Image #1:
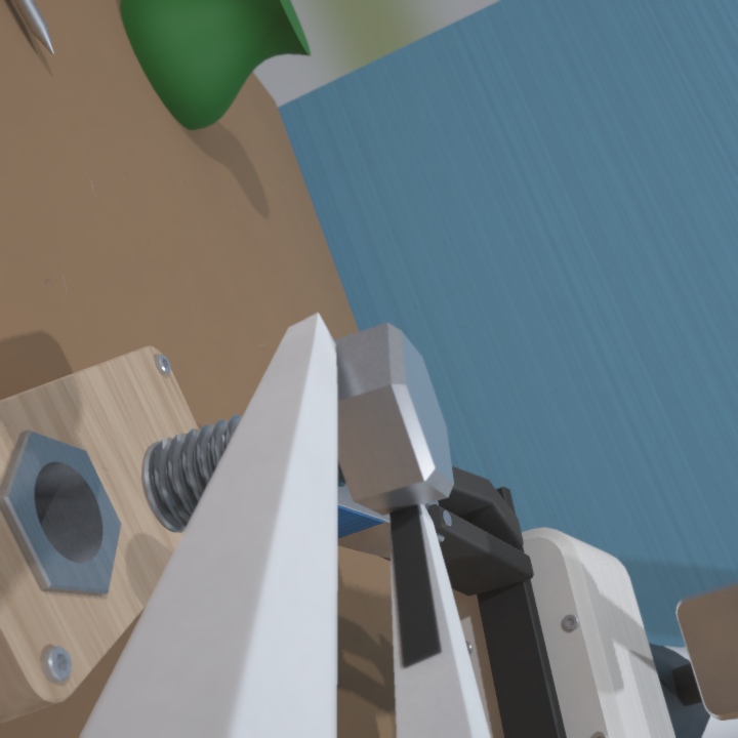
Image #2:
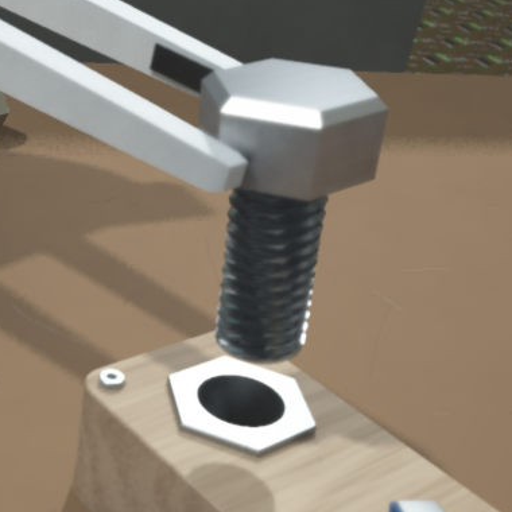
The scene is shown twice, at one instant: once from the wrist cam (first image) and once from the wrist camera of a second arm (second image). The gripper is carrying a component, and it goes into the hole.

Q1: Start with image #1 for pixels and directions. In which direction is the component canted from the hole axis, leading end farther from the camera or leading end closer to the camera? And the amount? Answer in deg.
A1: 3° farther
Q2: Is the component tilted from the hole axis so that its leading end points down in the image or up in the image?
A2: Up
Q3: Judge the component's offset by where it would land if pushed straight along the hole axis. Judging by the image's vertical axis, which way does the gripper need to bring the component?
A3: Up
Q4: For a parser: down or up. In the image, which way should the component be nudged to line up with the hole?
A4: up
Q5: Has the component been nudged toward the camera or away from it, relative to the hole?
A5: Away from it
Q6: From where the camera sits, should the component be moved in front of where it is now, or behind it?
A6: in front
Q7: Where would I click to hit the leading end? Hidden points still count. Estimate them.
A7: x=166, y=487
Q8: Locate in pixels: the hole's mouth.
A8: x=70, y=511
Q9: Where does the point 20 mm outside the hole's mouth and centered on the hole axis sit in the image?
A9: x=176, y=468
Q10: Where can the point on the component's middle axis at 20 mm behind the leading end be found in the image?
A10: x=276, y=454
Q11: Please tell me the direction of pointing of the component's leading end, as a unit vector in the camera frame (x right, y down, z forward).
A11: [-0.93, 0.30, 0.22]
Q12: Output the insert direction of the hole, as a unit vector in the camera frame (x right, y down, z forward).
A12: [-0.91, 0.37, 0.17]
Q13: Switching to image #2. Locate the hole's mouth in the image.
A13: x=241, y=399
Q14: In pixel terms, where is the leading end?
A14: x=258, y=341
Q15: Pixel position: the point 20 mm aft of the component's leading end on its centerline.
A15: x=272, y=239
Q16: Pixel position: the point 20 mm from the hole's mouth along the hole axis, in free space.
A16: x=263, y=310
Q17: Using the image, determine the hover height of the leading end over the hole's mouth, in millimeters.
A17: 15.7
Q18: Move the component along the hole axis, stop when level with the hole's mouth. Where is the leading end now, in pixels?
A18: x=241, y=411
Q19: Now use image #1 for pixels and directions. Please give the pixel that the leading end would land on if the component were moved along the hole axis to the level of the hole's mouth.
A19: x=85, y=519
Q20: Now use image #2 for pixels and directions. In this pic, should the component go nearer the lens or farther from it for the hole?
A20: Farther
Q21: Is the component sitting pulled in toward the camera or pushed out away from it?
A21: Pulled in toward the camera, 3.9 mm.
